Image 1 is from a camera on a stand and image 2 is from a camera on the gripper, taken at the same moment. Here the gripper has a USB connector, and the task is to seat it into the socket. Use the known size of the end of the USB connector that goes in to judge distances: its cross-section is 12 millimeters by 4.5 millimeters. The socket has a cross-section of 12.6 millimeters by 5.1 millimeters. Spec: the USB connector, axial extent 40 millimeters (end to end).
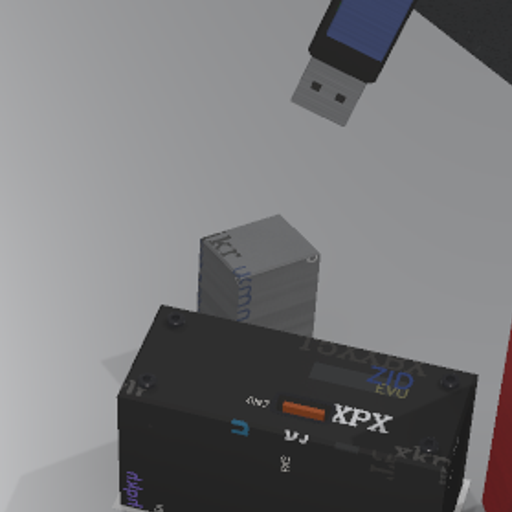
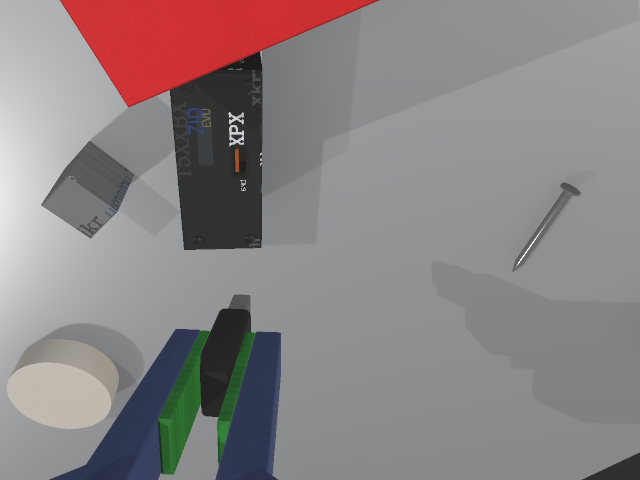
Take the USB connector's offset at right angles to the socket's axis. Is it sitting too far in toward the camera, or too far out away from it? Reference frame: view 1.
Too far out away from it

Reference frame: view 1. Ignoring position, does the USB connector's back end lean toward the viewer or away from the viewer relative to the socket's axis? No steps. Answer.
away

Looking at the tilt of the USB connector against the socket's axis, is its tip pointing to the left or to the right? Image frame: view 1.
left

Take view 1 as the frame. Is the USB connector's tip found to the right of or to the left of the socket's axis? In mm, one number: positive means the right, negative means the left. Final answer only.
0
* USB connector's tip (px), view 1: (319, 109)
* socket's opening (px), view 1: (303, 408)
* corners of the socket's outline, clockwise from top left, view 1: (279, 394), (332, 406), (326, 422), (273, 409)
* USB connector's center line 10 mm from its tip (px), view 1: (339, 69)
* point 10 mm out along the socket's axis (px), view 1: (304, 377)
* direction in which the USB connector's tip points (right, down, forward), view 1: [-0.34, 0.68, 0.64]
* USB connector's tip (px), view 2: (242, 314)
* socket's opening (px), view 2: (239, 161)
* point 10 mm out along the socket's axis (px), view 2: (239, 174)
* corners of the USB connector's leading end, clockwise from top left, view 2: (233, 294), (250, 294), (250, 335), (234, 334)
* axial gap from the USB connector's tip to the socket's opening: 84 mm
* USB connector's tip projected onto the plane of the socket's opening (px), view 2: (237, 163)
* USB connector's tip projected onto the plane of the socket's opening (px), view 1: (301, 405)
